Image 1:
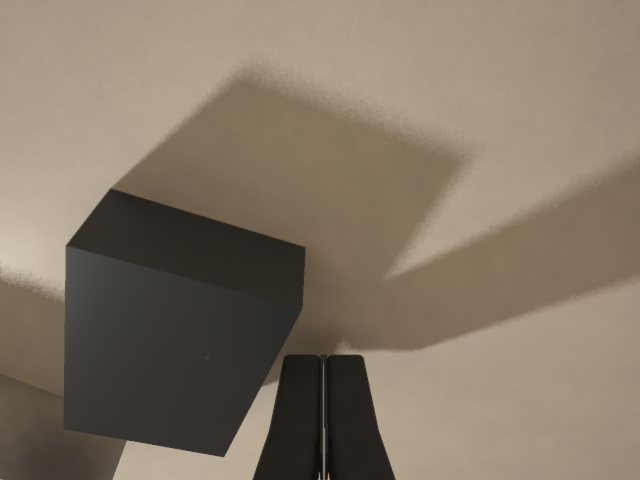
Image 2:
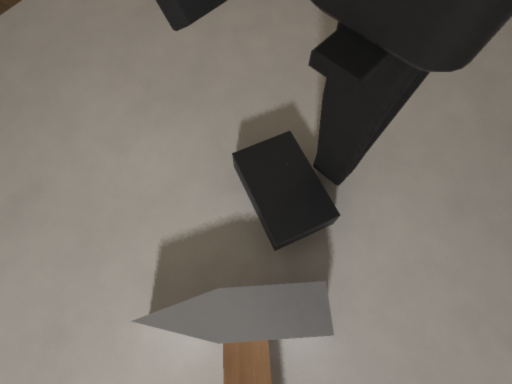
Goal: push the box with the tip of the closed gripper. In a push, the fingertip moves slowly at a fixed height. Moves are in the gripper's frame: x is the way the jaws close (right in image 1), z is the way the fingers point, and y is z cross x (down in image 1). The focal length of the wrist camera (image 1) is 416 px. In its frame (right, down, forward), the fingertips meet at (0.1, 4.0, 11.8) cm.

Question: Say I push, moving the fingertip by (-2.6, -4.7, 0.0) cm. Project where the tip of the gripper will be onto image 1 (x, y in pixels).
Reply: (202, 252)

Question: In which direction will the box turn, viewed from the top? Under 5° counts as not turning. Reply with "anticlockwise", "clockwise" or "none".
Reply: anticlockwise
